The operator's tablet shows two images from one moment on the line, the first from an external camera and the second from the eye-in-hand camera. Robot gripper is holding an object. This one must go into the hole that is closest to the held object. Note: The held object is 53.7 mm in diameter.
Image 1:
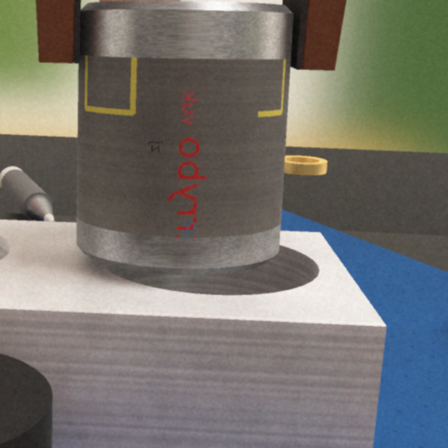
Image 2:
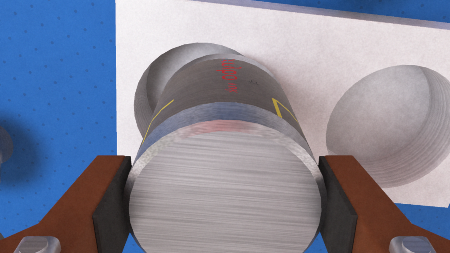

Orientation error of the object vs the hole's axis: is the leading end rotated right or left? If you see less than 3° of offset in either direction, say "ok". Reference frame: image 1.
ok
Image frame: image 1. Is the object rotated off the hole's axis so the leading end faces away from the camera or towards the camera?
towards
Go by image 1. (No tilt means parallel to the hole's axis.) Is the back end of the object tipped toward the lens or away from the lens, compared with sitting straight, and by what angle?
Away from the lens, 2°
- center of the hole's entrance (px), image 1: (207, 260)
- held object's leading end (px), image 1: (176, 250)
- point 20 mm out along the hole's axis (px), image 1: (211, 187)
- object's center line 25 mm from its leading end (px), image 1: (179, 157)
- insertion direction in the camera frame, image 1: [-0.02, 0.97, 0.25]
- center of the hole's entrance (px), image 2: (203, 112)
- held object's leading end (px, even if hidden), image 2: (223, 115)
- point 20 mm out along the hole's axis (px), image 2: (200, 131)
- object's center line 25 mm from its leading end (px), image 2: (223, 144)
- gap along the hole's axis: 2.4 mm
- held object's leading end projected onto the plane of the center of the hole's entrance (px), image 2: (223, 113)
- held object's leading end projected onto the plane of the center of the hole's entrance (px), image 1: (175, 259)
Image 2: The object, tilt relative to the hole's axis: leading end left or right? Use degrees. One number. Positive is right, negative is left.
-1
